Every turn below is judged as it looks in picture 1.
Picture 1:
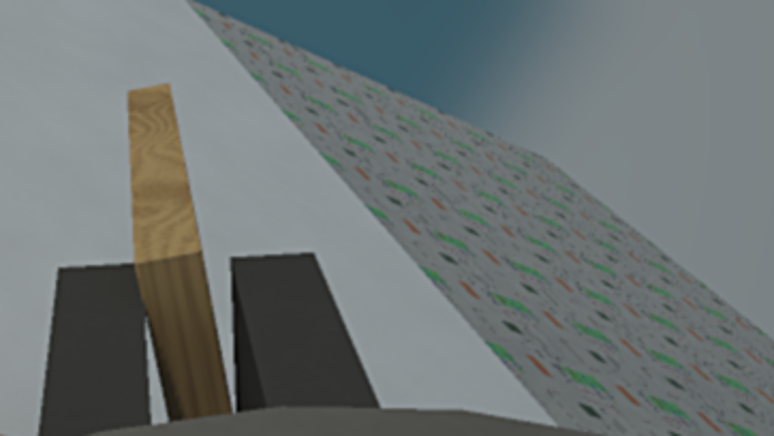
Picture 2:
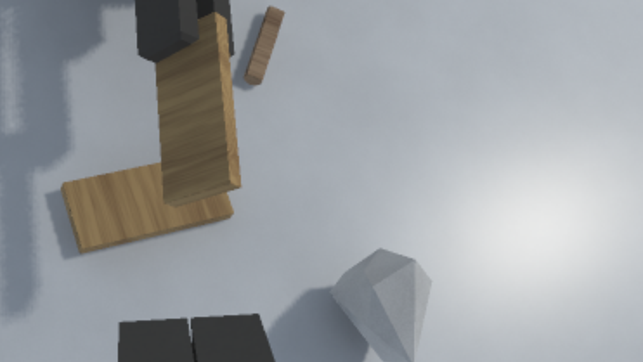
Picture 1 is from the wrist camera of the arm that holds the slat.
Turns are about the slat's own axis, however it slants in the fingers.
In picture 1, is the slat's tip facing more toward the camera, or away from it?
Away
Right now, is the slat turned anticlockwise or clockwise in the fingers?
Anticlockwise
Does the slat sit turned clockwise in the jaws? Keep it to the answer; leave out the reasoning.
No
